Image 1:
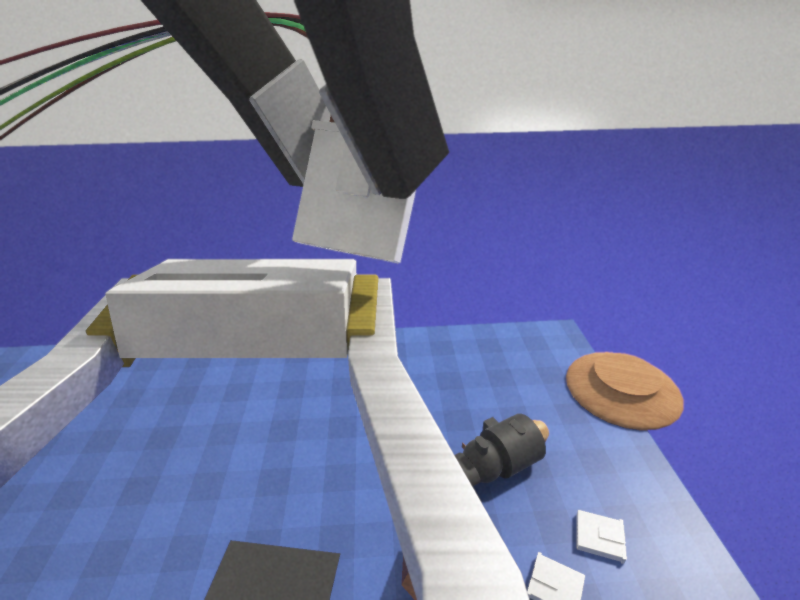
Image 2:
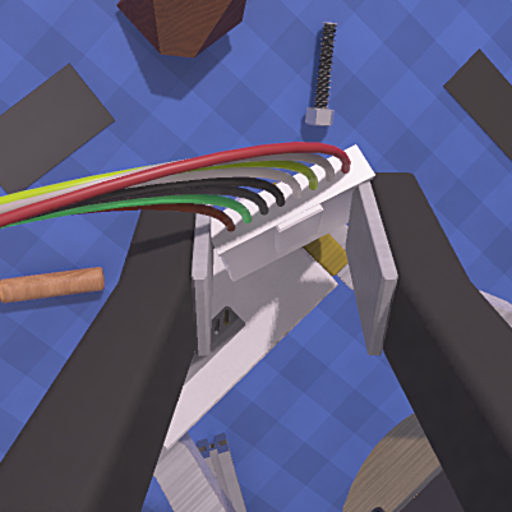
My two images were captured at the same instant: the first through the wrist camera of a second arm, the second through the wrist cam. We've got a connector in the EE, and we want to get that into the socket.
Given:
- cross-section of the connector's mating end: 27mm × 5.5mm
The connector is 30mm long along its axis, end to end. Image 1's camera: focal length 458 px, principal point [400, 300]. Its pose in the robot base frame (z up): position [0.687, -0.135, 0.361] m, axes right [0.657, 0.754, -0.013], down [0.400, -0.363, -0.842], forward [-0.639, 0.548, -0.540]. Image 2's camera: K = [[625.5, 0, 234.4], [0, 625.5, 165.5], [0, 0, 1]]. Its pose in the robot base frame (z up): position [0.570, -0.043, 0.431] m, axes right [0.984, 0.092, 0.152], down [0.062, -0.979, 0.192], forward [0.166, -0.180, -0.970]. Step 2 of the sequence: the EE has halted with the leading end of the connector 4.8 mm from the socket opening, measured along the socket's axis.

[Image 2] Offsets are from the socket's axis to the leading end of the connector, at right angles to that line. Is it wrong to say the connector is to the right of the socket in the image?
No
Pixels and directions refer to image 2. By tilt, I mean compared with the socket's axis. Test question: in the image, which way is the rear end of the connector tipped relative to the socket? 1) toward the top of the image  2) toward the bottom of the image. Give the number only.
1
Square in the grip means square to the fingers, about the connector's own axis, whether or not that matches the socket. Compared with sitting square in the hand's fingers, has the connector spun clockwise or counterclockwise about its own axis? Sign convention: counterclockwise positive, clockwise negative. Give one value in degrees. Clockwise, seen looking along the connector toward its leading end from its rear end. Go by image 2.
27
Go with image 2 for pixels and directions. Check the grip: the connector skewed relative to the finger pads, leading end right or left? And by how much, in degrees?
3° right
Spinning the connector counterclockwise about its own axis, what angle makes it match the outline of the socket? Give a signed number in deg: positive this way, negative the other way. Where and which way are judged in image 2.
17
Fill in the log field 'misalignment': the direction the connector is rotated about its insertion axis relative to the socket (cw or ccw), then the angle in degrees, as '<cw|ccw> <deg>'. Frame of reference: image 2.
cw 17
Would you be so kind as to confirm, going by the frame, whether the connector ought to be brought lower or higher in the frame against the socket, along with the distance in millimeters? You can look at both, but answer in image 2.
Lower, 26.2 mm
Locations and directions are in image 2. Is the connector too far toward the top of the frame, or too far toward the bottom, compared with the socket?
Too far toward the top
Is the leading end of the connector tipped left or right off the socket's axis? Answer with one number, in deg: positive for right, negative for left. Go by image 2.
3
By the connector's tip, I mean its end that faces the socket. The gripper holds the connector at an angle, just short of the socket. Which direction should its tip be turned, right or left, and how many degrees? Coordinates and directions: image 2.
Left, 3 degrees
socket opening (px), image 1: [207, 276]
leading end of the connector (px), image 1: [345, 252]
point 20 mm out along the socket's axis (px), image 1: [194, 190]
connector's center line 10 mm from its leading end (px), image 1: [353, 211]
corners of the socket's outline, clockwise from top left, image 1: [142, 280], [155, 273], [268, 273], [261, 280]
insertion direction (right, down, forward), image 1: [0.00, 0.94, 0.33]
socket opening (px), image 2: [191, 358]
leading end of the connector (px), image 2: [285, 240]
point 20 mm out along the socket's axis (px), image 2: [183, 394]
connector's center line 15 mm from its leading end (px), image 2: [286, 221]
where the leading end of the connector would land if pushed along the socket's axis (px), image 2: [283, 237]
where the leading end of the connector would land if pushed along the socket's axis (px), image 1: [346, 271]
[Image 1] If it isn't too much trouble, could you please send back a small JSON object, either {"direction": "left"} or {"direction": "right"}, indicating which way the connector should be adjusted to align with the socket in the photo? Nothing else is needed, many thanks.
{"direction": "left"}
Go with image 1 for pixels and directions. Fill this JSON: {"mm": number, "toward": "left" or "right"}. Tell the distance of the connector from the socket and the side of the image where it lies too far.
{"mm": 32.6, "toward": "right"}
